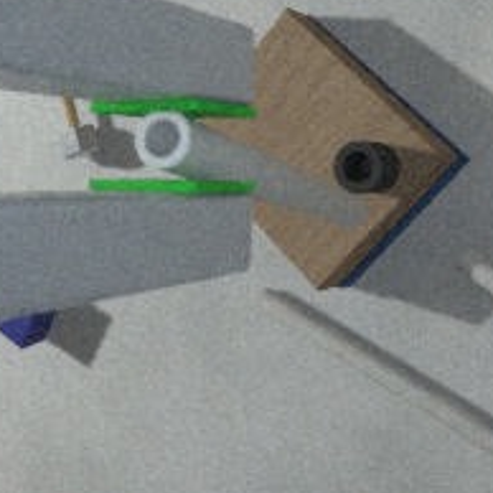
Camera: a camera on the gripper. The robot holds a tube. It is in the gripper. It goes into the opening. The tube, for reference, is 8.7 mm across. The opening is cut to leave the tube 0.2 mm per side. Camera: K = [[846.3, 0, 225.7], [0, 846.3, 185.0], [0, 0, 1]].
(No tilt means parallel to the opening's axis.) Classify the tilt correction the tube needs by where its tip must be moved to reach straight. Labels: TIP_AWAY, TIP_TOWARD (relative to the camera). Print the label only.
TIP_TOWARD
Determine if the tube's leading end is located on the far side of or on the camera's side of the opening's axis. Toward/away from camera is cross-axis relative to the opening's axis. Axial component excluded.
camera's side
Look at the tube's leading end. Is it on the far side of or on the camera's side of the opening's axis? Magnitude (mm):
camera's side, 6 mm
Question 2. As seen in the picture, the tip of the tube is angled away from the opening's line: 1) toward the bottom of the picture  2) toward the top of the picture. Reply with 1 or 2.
1
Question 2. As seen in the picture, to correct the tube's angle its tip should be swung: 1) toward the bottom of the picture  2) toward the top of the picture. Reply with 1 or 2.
2
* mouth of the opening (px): [357, 167]
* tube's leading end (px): [351, 212]
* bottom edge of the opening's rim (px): [358, 182]
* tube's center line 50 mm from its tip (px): [302, 193]
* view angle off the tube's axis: 13 deg
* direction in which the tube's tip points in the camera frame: [0.35, 0.11, 0.93]
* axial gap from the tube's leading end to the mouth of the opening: 21 mm
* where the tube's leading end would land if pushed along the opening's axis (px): [377, 210]
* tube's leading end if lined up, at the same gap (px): [330, 166]
